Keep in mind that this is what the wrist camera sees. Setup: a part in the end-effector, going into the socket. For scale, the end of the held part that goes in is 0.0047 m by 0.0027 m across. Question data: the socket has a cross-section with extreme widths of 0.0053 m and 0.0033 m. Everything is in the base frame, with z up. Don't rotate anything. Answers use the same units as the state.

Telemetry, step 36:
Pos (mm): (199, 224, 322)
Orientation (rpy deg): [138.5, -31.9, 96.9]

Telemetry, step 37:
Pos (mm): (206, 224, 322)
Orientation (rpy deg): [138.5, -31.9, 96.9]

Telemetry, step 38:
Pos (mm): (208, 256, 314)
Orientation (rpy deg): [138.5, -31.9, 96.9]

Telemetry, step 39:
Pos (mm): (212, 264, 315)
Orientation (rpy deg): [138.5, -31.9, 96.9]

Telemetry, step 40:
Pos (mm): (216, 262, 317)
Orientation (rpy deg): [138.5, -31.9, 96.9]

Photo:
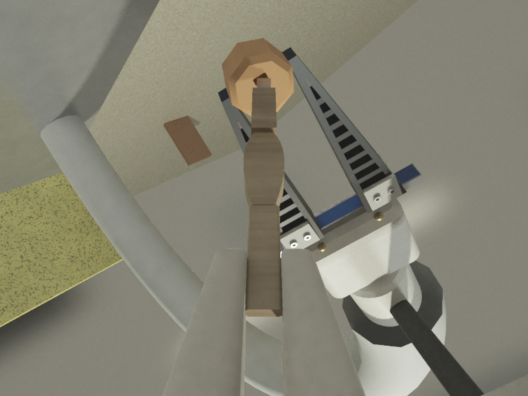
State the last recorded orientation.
[138.5, -31.9, 96.9]
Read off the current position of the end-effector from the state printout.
(216, 262, 317)
